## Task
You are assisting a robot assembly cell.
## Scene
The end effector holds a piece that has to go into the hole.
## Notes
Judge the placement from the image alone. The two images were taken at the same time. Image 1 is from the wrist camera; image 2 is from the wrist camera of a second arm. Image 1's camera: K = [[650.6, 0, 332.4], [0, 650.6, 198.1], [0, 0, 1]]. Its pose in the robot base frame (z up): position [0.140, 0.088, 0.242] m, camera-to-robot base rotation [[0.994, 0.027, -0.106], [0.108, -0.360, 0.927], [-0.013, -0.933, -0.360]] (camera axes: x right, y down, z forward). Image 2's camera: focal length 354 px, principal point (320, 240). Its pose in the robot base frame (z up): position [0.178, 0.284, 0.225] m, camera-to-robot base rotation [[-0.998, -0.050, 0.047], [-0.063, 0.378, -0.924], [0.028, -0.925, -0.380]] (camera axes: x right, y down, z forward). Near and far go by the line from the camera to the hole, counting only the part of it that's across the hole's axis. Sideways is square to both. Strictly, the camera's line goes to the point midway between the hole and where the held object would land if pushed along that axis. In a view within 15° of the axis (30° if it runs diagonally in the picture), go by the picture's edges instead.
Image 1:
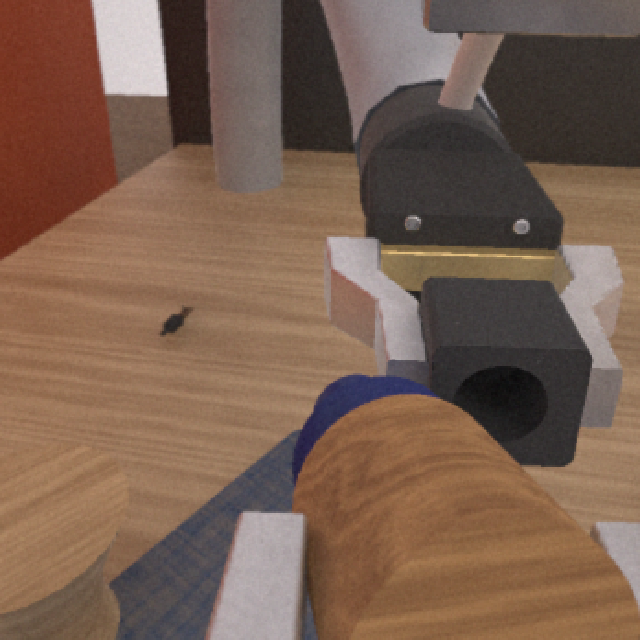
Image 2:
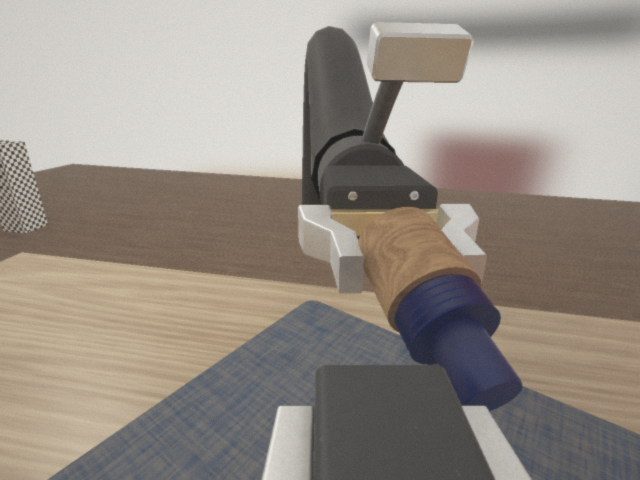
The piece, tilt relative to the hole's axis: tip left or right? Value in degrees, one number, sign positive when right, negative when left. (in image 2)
5

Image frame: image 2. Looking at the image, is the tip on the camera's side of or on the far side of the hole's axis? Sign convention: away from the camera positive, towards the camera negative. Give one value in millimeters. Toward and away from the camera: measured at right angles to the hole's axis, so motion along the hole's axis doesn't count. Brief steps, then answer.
Image 2: tip at (493, 398), hole at (382, 409)
Image 1: tip at (353, 414), hole at (500, 405)
Let g be the gap along the axis, d the offset away from image 2's camera, and s the offset to the right in image 2
s ≈ 30.0 mm
In image 2 it looks -1.7 mm out along the axis: 0.74 g - 0.66 d + 0.12 s = -1.7
In image 1 it looks -4.9 mm out along the axis: 0.65 g + 0.57 d - 0.51 s = -4.9
Solving: g = 4.5 mm, d = 13.1 mm
Final answer: 13.1

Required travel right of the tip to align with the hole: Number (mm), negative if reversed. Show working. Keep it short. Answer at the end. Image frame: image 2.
Tip at (493, 398), hole at (382, 409)
Gap along the axis ≈ 4.4 mm
Pushed straight in, it lands at (501, 411)
Its miss has a component of 110.2 px right
Scale that way ≈ 3.67 px/mm
Offset = 110.2 / 3.67 = 30.0 mm
Final answer: -30.0

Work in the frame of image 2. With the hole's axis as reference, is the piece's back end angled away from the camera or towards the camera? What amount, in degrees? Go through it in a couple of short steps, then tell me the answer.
Tip at (493, 398)
50 mm back along its center line: (418, 277)
If it were straight, that would be at (439, 304)
The difference has a component of 38.1 px towards the camera
At about 2.1 px/mm, that's 38.1 / 2.1 = 18.1 mm
Its back end leans asin(18.1 / 50) = 21° that way, so its tip points away from the camera
Final answer: 21 degrees towards

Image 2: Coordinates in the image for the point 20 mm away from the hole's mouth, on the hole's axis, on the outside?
(372, 360)

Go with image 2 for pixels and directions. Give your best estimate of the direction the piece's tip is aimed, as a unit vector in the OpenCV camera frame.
[0.23, 0.62, -0.75]

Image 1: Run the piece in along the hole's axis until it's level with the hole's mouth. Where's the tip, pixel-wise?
(353, 401)

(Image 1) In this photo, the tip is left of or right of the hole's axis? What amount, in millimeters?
32.4 mm left

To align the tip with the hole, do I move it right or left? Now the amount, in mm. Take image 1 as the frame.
32.4 mm right
